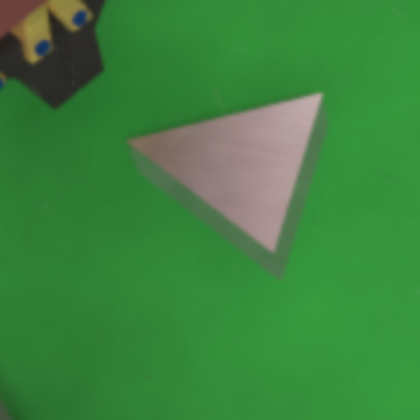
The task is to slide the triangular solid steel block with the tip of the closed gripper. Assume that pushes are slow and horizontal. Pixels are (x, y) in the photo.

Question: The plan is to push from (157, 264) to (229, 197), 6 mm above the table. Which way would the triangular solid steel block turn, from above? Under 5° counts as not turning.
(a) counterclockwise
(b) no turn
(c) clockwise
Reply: b
